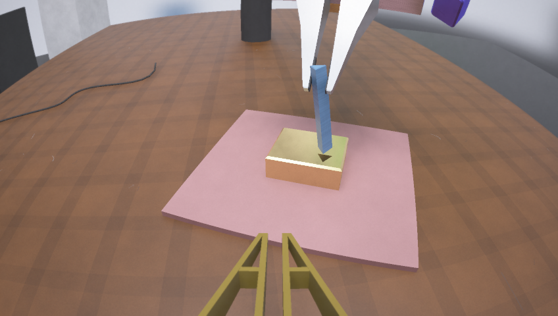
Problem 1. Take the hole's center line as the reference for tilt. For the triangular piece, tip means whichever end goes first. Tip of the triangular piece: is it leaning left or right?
Right.
